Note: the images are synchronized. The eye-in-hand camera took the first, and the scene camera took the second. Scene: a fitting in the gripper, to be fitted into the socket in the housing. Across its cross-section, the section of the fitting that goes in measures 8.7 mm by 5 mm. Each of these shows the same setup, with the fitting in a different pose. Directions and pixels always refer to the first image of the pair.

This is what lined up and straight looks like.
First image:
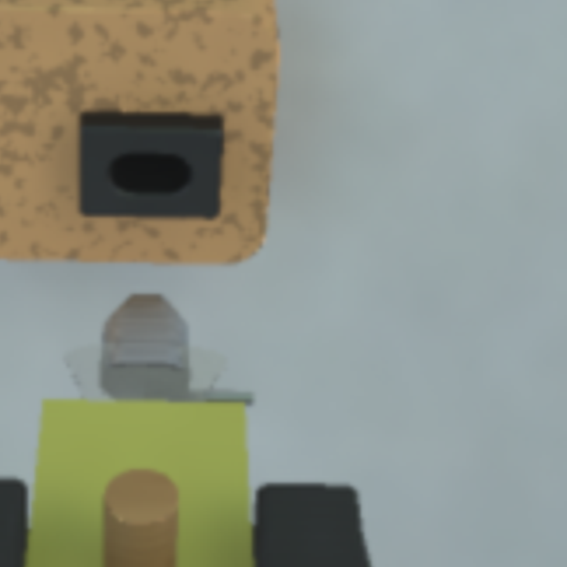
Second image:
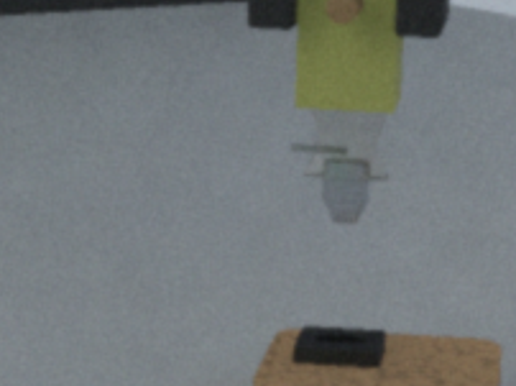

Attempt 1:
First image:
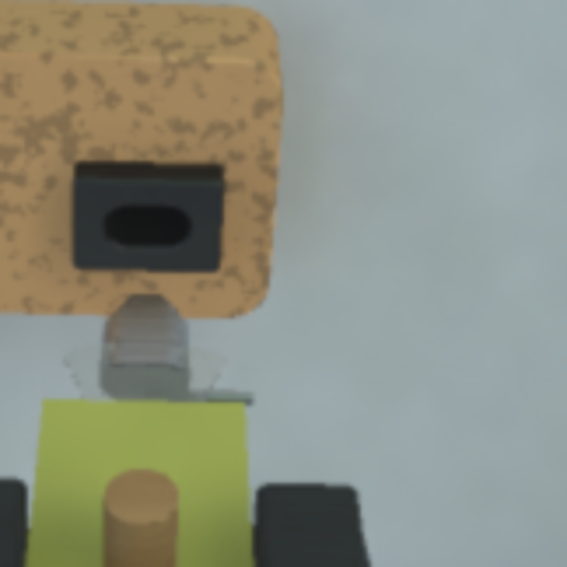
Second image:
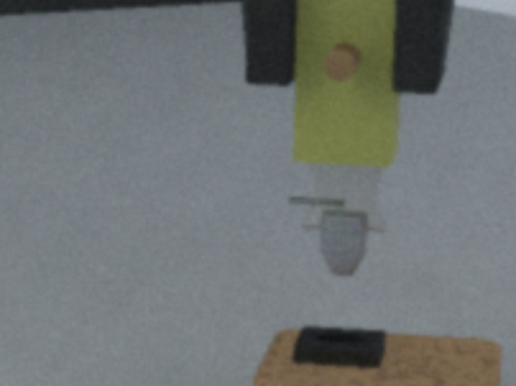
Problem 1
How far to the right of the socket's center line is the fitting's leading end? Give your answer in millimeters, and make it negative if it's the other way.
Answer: 0.1

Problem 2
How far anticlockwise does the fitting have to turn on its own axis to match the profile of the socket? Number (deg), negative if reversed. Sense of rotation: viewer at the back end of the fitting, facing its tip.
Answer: 0

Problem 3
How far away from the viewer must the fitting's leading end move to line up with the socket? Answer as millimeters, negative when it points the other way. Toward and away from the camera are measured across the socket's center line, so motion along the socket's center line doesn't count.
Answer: -0.1

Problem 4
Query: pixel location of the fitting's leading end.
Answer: (146, 303)

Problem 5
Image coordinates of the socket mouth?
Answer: (147, 228)

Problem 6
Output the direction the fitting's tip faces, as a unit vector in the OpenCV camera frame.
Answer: [0.00, -0.52, 0.85]

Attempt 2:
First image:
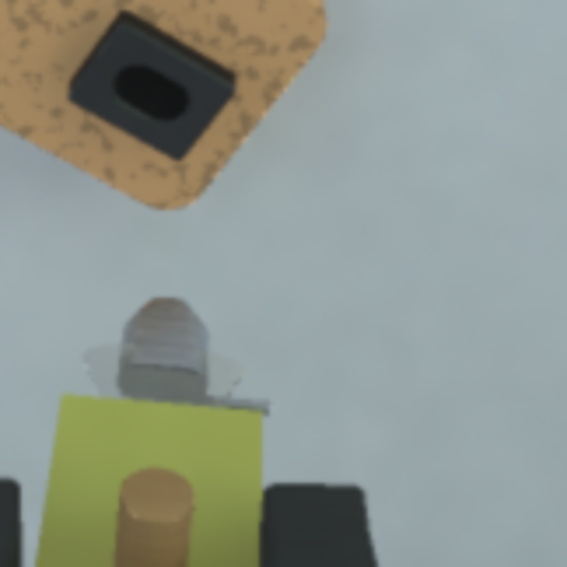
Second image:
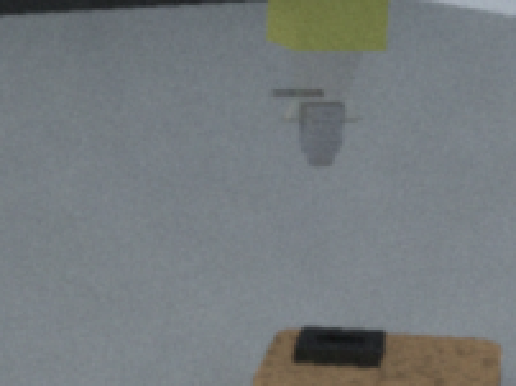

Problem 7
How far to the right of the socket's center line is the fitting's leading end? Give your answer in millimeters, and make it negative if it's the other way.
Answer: 2.7

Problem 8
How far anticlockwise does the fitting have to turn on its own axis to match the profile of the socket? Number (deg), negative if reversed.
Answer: -29

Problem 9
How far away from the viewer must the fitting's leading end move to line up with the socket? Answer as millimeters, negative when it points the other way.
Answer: -6.3

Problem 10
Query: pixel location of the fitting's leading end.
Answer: (168, 307)

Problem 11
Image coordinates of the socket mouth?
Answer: (151, 95)

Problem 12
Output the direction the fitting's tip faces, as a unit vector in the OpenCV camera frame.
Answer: [0.04, -0.51, 0.86]
